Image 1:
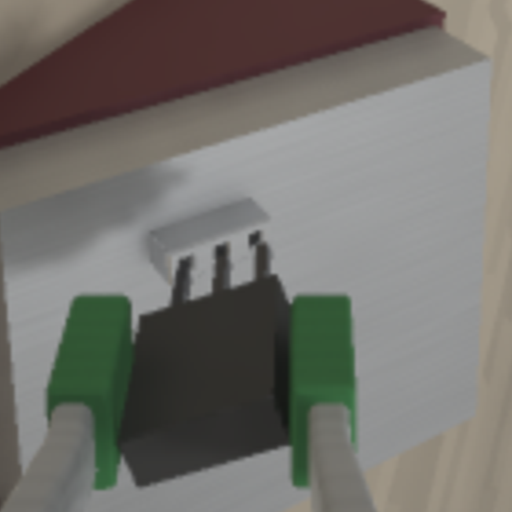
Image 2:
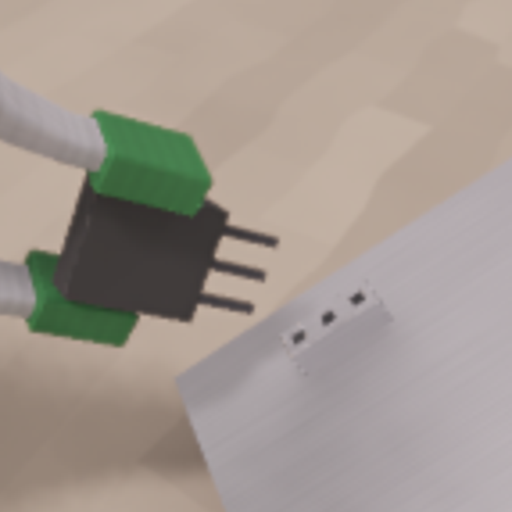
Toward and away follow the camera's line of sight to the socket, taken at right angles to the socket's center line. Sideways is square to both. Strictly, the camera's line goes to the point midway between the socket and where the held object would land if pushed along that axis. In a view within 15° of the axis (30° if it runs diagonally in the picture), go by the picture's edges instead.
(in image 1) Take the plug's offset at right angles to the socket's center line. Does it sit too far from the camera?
No.
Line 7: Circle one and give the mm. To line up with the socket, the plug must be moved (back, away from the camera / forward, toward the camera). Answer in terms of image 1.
Back, away from the camera, 6.9 mm
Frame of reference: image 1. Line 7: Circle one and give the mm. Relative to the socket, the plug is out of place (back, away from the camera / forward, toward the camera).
Forward, toward the camera, 6.9 mm
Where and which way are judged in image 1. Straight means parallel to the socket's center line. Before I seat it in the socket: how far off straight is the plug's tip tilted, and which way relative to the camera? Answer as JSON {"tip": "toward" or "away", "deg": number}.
{"tip": "away", "deg": 19}
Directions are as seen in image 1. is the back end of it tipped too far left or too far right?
left
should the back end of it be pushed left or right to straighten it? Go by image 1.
right
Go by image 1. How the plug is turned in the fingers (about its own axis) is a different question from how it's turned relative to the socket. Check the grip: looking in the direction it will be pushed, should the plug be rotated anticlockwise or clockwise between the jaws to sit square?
It should be rotated clockwise between the jaws.
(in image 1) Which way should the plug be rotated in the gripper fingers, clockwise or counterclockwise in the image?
Clockwise
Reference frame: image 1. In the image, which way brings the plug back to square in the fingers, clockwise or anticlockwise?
clockwise
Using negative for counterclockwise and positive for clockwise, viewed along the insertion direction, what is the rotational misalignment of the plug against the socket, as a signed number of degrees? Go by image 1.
-19°
